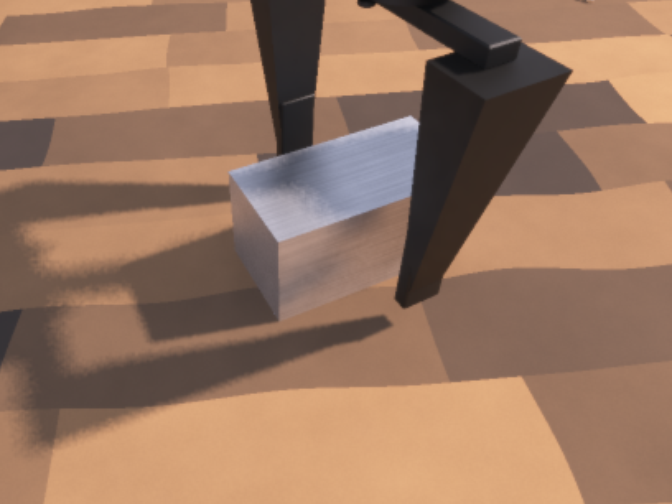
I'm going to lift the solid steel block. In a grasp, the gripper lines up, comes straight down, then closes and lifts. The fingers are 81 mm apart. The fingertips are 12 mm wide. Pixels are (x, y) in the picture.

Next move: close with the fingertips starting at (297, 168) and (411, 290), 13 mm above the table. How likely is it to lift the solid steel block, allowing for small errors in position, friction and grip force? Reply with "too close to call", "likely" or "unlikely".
likely
